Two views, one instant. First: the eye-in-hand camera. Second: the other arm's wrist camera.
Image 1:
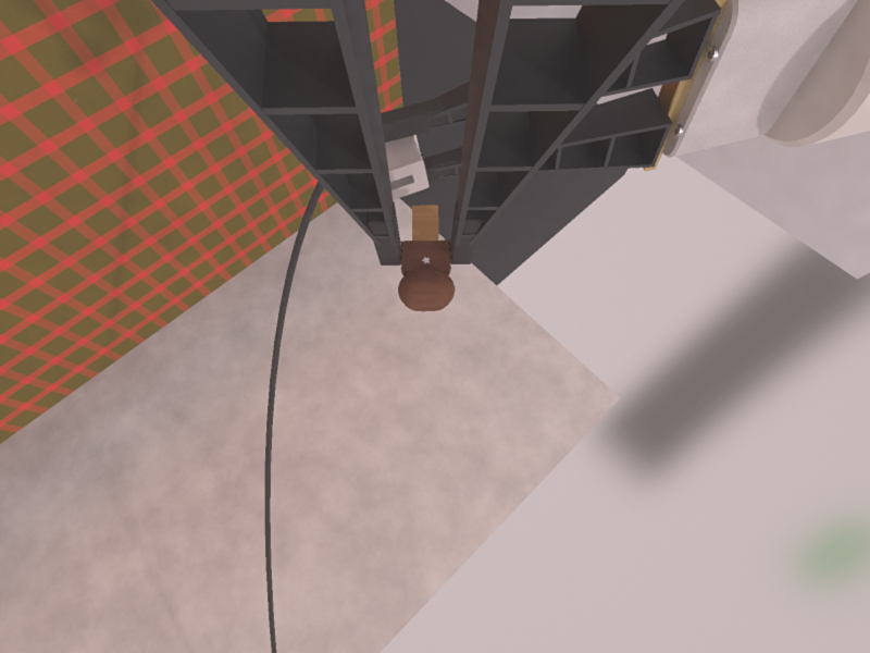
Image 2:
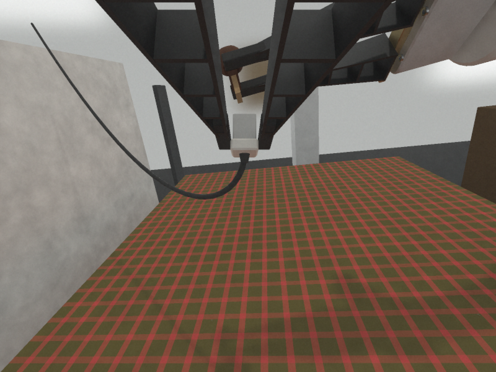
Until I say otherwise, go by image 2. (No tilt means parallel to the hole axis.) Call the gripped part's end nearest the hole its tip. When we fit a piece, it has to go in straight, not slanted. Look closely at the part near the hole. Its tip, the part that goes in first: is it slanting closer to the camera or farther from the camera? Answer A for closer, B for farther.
A

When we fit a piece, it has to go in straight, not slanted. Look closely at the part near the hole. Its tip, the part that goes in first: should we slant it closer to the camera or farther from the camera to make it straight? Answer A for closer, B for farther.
B

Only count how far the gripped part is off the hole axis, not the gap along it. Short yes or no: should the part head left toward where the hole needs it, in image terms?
No

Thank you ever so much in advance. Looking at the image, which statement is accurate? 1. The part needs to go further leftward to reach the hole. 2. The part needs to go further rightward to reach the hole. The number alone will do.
2

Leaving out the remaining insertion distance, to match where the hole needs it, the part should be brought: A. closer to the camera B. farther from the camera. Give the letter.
B

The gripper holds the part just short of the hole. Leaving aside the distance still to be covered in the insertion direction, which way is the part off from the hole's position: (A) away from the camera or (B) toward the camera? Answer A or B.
B

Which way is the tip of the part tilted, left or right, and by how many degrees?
Right, 12 degrees

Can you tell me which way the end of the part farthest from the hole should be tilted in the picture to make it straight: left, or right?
Right
